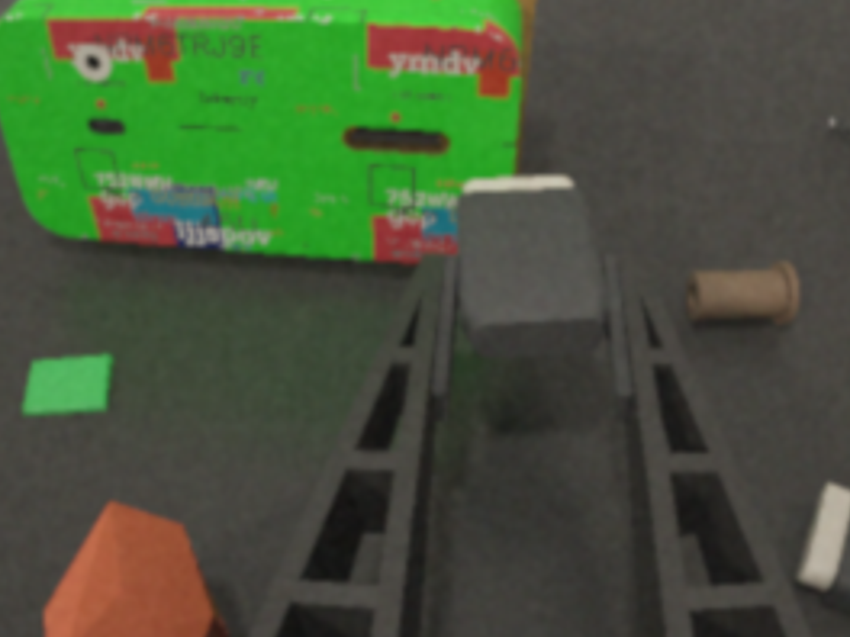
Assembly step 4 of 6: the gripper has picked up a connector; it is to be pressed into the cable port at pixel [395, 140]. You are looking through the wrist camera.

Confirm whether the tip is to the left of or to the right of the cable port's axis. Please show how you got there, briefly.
Tip at (518, 189), cable port at (395, 140)
Gap along the axis ≈ 6.4 mm
Pushed straight in, it lands at (518, 172)
Its miss has a component of 125.8 px right
Scale that way ≈ 4.62 px/mm
Offset = 125.8 / 4.62 = 27.2 mm
So: Right
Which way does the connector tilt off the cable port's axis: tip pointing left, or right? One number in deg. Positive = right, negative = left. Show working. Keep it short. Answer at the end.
Tip at (518, 189)
30 mm back along its center line: (531, 284)
If it were straight, that would be at (516, 285)
The difference has a component of 14.1 px right
At about 5.36 px/mm, that's 14.1 / 5.36 = 2.6 mm
Its back end leans asin(2.6 / 30) = 5° that way, so its tip points left
So: -5
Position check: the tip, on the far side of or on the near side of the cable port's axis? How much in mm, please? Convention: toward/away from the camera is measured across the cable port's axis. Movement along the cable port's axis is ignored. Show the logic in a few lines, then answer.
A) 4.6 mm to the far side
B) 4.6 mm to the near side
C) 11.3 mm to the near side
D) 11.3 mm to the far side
Tip at (518, 189), cable port at (395, 140)
Gap along the axis ≈ 6.4 mm
Pushed straight in, it lands at (518, 172)
Its miss has a component of 17.4 px to the far side
Scale that way ≈ 3.8 px/mm
Offset = 17.4 / 3.8 = 4.6 mm
So: A
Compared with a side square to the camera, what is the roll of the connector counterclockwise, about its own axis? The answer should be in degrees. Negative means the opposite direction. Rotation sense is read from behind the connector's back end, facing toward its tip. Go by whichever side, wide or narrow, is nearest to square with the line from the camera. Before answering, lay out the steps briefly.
Across its tip, its midline runs from (463, 192) to (572, 187)
Square to the camera, that would run from (464, 197) to (572, 182)
So it's rolled about 6° clockwise
So: -6
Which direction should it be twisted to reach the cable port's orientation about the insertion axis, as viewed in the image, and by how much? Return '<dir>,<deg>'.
clockwise,4
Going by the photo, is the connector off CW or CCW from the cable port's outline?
It's off 4° CCW.
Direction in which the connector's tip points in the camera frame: [-0.07, -0.62, 0.78]
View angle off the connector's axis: 36°
